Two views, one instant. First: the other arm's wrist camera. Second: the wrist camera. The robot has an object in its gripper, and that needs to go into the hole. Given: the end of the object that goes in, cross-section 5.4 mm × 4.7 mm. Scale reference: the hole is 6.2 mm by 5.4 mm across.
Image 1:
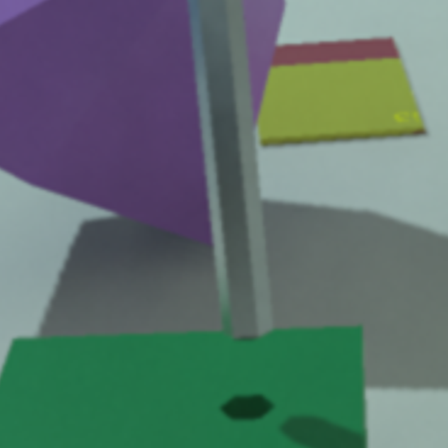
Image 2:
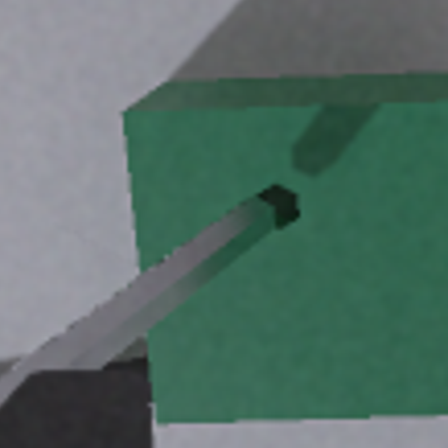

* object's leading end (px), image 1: (248, 333)
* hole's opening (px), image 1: (247, 407)
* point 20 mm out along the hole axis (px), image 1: (232, 237)
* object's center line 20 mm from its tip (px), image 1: (229, 145)
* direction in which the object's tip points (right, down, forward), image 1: [0.07, 0.92, 0.38]
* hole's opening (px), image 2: (277, 206)
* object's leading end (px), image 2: (256, 216)
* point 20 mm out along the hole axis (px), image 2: (252, 243)
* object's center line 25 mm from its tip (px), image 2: (179, 274)
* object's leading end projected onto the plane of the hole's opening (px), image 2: (266, 201)
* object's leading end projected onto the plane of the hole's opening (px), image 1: (253, 401)
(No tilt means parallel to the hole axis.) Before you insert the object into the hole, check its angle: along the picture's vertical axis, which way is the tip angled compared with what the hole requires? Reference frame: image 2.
Up
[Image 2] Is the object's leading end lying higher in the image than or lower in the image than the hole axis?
higher
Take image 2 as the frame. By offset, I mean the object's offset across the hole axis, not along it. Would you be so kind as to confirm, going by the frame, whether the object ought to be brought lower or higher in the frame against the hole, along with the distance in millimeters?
Lower, 0.6 mm
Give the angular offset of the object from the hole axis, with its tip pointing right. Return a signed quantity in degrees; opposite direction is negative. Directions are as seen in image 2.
11
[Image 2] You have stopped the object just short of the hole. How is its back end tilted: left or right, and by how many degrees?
Left, 11°
